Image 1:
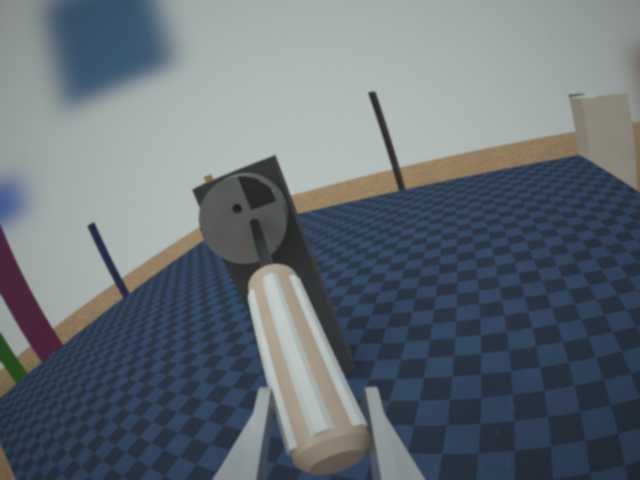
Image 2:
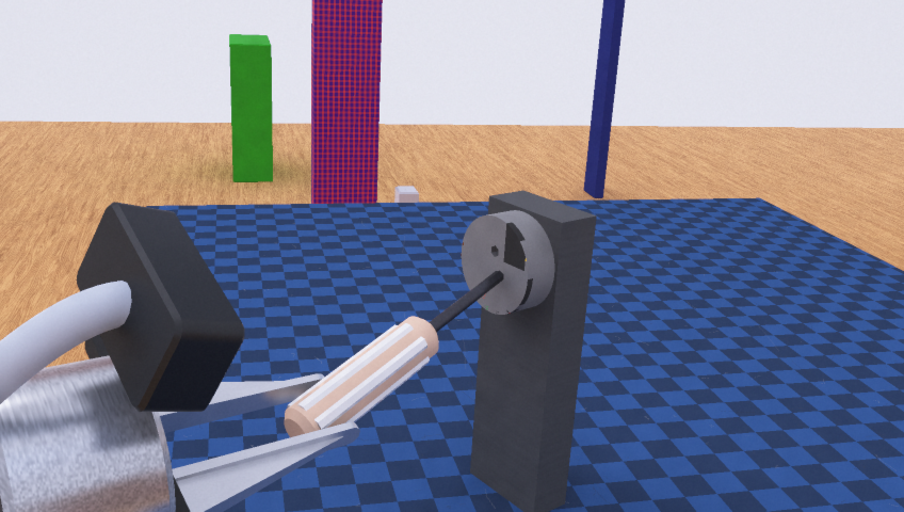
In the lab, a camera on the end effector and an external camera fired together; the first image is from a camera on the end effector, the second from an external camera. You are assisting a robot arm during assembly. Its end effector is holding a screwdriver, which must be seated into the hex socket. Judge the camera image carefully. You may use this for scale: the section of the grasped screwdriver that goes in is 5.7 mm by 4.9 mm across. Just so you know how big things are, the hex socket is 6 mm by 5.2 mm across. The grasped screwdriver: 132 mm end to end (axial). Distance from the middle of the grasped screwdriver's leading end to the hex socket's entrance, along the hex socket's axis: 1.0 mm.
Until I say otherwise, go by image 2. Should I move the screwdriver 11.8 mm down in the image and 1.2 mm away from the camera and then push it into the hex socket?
Not yet. That move goes the wrong way. Swing the screwdriver's tail end 19° up in the image and 3° away from the camera, pivoting on its leading end. Roll it 12° counterclockwise, as seen from its tail end. Shift the screwdriver 11.8 mm up in the image and 1.2 mm away from the camera. Then slide it straight in.
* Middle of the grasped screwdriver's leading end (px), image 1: [254, 222]
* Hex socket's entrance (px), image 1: [237, 208]
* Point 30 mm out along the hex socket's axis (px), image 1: [224, 223]
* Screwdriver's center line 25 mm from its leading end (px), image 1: [260, 245]
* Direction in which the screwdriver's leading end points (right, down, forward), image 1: [-0.30, -0.48, 0.82]
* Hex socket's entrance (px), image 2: [494, 251]
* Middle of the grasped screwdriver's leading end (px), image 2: [500, 274]
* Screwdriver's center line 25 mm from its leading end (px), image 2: [467, 300]
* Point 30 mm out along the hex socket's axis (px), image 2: [446, 261]
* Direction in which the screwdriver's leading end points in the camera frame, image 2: [0.64, -0.46, 0.61]
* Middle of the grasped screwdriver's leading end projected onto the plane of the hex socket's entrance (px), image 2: [501, 274]
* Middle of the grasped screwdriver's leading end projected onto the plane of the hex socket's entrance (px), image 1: [254, 222]
